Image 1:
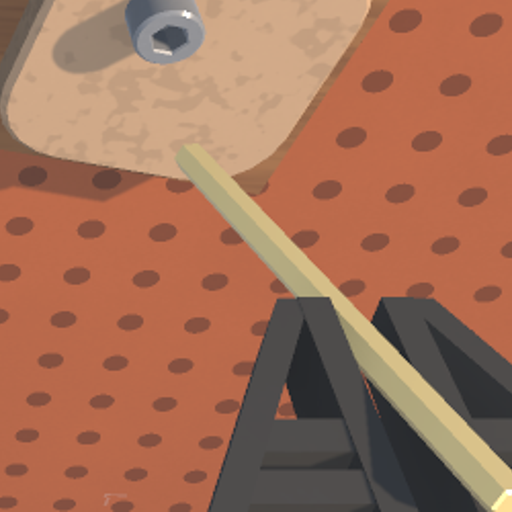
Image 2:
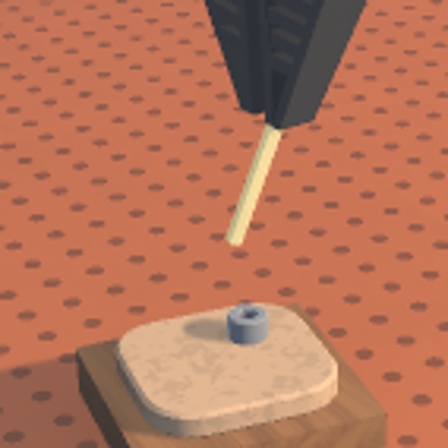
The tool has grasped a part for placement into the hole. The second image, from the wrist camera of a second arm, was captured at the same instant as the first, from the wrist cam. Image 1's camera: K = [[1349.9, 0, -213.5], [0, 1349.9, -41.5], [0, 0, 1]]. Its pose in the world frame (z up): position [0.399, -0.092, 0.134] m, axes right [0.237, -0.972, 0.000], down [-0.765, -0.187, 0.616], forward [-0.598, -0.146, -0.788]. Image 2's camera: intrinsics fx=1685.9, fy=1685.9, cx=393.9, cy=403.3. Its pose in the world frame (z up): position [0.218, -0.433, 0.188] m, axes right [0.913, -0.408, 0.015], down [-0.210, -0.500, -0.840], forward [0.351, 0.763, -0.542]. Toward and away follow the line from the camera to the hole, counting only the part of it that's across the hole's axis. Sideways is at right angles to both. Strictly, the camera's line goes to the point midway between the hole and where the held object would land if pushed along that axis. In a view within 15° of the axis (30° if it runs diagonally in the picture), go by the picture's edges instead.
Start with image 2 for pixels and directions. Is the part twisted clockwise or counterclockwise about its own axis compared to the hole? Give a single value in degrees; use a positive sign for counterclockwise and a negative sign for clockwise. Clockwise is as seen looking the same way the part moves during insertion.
14
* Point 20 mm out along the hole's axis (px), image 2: (244, 222)
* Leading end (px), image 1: (188, 155)
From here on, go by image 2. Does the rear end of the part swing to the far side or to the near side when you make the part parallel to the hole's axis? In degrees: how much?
1 degree to the near side
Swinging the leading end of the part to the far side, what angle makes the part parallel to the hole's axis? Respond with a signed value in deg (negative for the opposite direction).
1
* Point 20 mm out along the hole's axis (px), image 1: (214, 173)
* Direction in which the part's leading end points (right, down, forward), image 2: [-0.35, 0.81, 0.46]
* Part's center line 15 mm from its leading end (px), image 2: (257, 173)
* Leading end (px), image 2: (233, 242)
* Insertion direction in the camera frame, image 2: [-0.02, 0.84, 0.54]
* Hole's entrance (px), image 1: (169, 40)
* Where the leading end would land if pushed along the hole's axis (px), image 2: (236, 313)
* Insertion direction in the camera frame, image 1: [0.00, -0.62, 0.79]
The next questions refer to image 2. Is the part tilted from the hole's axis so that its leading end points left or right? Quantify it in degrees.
20 degrees left
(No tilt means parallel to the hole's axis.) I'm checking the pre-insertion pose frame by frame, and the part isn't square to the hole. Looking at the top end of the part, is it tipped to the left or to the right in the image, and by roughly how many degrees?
To the right, about 20°
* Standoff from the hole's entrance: 15.9 mm
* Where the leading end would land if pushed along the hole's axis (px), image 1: (155, 52)
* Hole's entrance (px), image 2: (247, 313)
